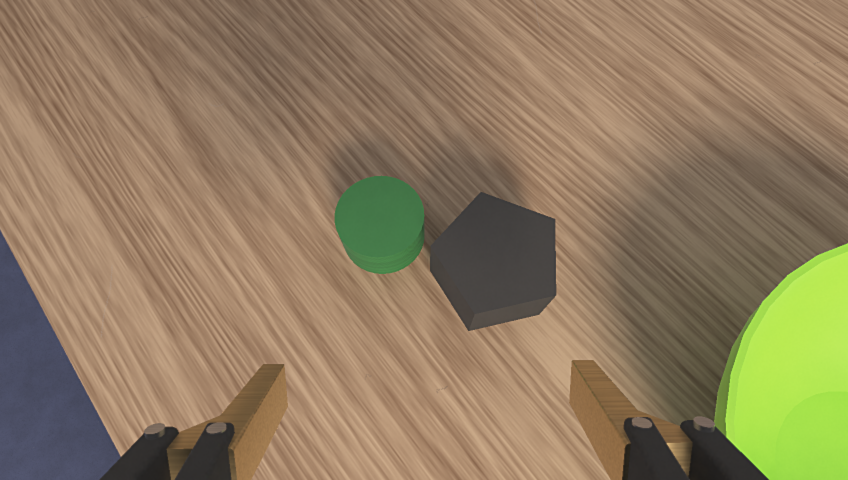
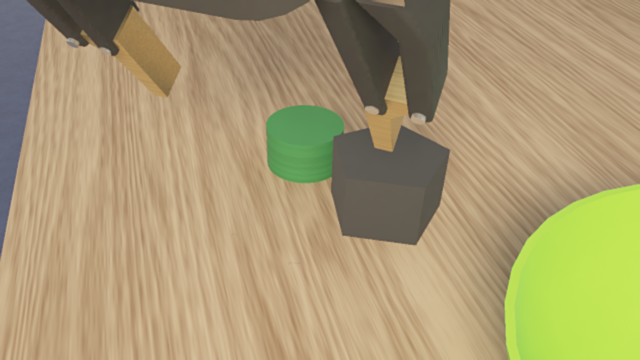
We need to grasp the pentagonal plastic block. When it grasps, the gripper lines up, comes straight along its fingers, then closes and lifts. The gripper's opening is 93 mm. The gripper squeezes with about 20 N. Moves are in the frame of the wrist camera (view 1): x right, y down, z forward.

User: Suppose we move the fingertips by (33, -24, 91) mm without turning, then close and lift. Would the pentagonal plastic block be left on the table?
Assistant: No

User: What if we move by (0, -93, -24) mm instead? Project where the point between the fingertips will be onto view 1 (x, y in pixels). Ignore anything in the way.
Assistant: (428, 73)

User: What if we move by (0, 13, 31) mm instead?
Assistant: (427, 394)
